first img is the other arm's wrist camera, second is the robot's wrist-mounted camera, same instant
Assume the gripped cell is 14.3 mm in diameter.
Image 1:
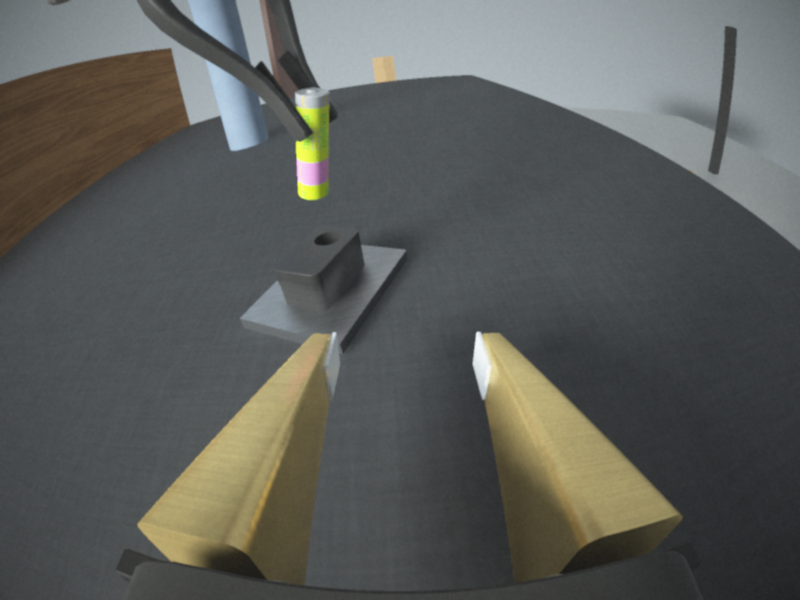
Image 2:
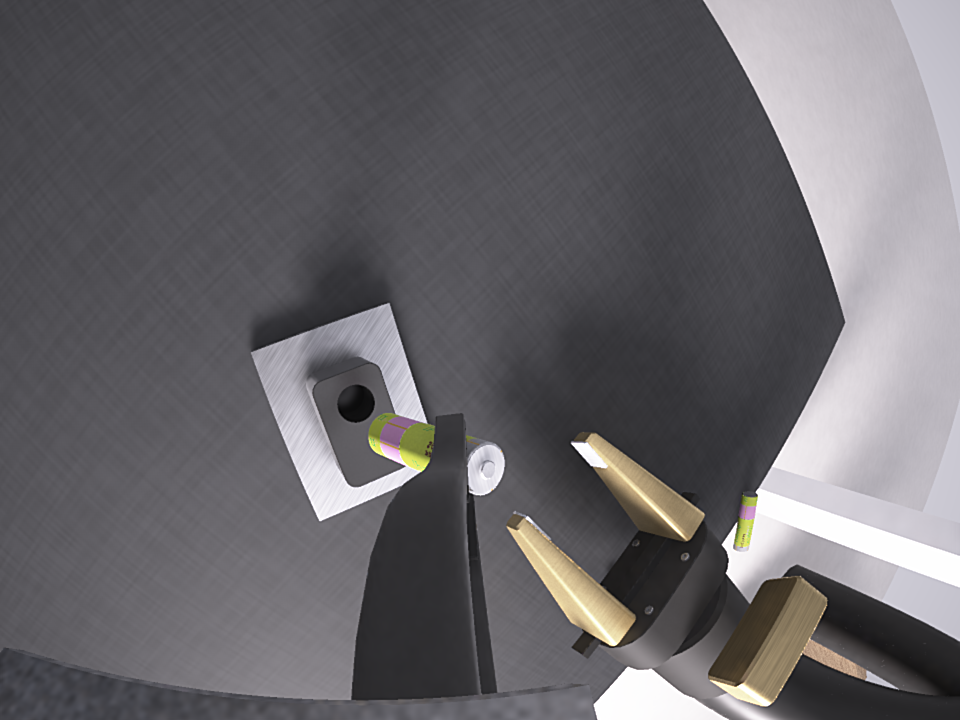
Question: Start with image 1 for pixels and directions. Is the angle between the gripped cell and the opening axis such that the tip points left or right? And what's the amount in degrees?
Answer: Left, 10°
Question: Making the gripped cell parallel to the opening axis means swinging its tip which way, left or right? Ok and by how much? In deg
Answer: Right, 10°
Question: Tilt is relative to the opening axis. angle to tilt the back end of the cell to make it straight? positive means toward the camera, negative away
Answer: -12°
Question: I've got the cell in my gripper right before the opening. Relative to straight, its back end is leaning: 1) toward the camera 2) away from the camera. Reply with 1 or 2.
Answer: 1
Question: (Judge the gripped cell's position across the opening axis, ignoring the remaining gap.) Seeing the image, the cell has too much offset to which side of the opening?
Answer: The left
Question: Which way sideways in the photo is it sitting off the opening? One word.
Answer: left
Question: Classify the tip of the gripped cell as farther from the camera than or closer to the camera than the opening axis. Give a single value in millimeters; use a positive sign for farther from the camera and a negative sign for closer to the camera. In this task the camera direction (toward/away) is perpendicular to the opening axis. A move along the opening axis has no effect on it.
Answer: -6
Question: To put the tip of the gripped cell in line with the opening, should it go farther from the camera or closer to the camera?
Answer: Farther
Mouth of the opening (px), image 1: (327, 238)
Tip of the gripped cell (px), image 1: (313, 192)
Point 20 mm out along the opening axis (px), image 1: (319, 204)
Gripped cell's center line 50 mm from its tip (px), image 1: (312, 91)
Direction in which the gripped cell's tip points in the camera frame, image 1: [-0.11, 0.68, 0.72]
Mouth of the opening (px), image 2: (356, 403)
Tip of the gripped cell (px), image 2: (386, 433)
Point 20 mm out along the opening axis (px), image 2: (368, 415)
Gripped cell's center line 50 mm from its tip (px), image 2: (485, 469)
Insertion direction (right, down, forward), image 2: [-0.45, -0.12, 0.88]
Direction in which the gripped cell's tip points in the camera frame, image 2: [-0.67, -0.08, 0.74]
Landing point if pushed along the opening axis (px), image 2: (366, 415)
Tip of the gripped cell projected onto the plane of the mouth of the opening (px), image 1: (325, 244)
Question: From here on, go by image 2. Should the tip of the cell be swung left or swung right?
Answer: It should be swung right.
